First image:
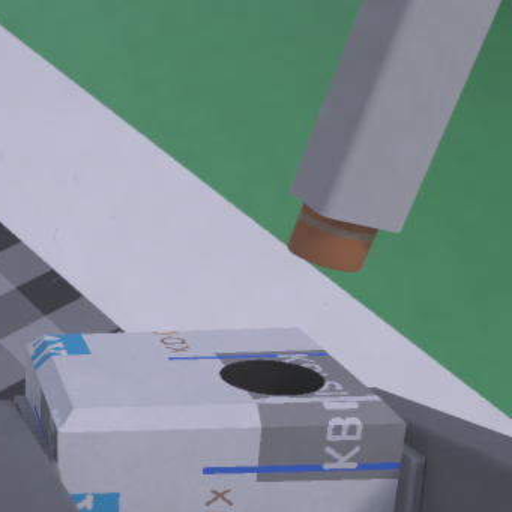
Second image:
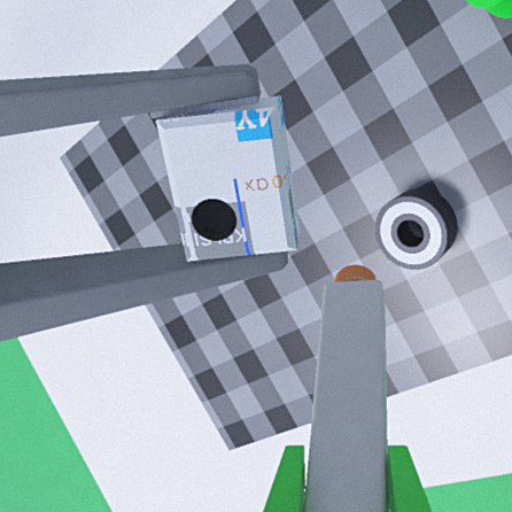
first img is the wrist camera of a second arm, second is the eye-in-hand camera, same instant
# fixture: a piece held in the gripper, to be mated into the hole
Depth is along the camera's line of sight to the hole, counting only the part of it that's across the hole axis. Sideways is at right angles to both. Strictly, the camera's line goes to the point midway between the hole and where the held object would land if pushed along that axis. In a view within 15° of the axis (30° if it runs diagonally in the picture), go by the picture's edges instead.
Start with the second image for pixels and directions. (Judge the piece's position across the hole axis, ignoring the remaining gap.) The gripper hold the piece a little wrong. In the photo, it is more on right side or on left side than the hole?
Right side
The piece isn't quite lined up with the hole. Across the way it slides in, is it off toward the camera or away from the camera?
away
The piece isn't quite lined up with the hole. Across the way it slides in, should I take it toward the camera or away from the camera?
toward
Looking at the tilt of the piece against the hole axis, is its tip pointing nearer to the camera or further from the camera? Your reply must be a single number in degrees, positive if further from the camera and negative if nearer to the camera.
-15
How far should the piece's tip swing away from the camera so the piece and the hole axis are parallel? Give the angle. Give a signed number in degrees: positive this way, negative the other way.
15
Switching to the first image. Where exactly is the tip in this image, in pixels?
[323, 258]
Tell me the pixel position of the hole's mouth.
[271, 377]
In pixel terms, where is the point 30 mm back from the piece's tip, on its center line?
[414, 35]
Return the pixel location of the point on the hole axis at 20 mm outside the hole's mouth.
[289, 196]
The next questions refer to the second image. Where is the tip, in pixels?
[355, 279]
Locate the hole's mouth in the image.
[214, 220]
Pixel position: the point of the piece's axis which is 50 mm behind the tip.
[349, 462]
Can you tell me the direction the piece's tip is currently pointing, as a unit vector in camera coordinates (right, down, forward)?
[0.04, -0.61, 0.79]
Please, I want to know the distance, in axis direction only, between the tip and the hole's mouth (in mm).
4.4 mm
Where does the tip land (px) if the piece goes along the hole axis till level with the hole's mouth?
[355, 272]
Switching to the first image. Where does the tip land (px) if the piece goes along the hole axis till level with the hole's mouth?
[319, 289]
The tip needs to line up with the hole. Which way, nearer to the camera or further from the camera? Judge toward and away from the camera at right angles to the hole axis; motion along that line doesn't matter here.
Nearer
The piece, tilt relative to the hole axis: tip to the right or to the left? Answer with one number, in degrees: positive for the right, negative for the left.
-15
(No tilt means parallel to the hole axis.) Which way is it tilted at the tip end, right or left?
left
